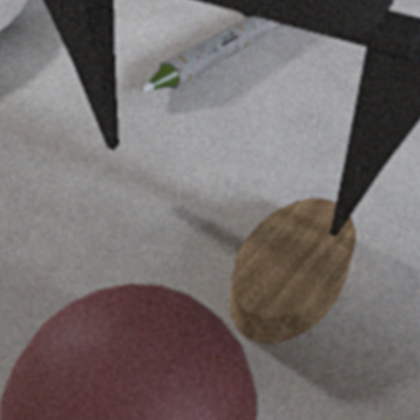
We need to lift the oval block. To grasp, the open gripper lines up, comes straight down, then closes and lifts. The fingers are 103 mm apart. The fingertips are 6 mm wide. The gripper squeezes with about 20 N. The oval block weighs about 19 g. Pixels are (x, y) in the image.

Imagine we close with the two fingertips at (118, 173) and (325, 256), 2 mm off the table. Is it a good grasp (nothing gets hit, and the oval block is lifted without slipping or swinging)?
No.
